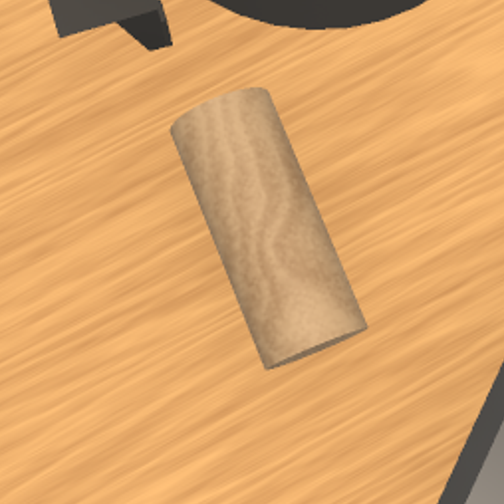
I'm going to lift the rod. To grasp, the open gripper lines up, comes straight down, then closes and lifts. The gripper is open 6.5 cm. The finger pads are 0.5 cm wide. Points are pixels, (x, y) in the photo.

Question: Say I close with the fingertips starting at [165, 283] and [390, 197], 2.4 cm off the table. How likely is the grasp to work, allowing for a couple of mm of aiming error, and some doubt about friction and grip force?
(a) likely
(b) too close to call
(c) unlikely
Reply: b
